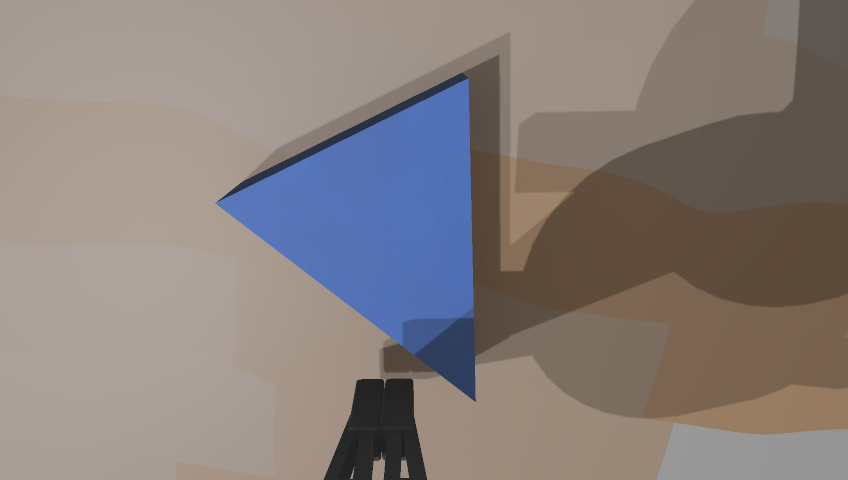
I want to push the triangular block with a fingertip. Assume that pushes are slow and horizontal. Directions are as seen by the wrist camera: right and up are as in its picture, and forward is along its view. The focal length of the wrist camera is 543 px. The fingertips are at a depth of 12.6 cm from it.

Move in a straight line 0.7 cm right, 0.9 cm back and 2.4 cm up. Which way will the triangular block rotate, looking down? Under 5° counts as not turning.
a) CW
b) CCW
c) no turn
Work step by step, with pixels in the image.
The push goes from (385, 393) to (414, 292).
In the image, it goes mostly up.
The center of mass is at (391, 226).
The push's line passes right of the center of mass.
Pushing up, right of the center of mass, turns it counterclockwise.
Answer: b
